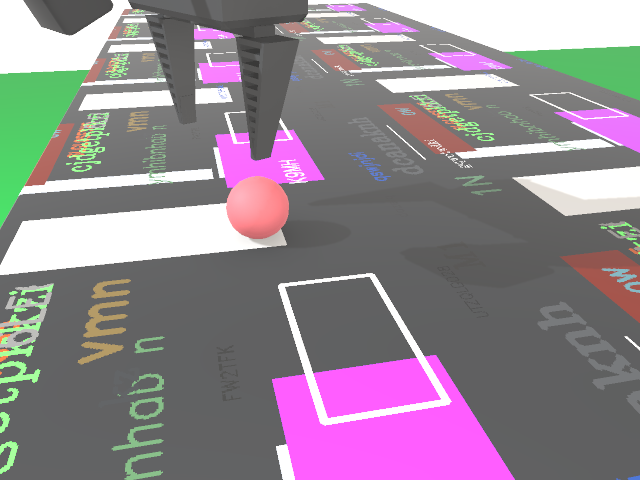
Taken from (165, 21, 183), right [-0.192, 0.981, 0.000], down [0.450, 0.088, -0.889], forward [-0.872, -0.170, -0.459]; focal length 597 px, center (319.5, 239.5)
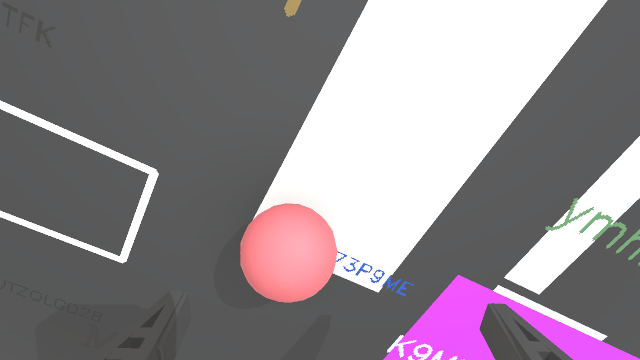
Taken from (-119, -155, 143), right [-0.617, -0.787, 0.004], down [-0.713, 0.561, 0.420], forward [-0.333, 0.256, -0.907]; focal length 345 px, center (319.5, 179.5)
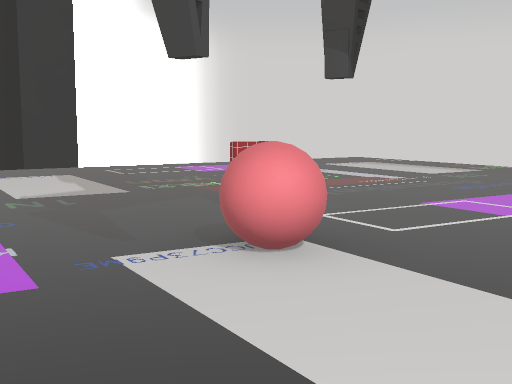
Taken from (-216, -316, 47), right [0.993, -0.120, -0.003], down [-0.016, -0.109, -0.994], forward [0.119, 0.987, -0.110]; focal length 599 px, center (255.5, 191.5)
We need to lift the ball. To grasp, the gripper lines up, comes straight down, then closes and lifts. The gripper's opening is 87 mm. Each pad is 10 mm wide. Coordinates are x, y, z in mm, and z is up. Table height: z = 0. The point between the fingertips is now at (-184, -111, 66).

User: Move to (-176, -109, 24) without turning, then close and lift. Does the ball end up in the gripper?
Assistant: No.

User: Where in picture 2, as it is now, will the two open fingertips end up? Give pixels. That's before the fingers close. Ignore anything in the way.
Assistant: (208, 218) and (425, 227)

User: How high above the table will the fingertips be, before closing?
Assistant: 24 mm

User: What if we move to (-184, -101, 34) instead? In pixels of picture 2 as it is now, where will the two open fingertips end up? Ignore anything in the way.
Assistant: (199, 256) and (423, 265)

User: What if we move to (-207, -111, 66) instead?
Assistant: (244, 348) and (515, 357)

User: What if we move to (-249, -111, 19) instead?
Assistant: (324, 312) and (502, 318)

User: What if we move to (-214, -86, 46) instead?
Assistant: (220, 343) and (440, 350)

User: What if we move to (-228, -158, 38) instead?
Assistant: (390, 261) and (617, 271)

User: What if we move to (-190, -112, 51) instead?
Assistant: (223, 281) and (477, 291)

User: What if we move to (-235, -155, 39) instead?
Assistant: (395, 277) and (618, 286)
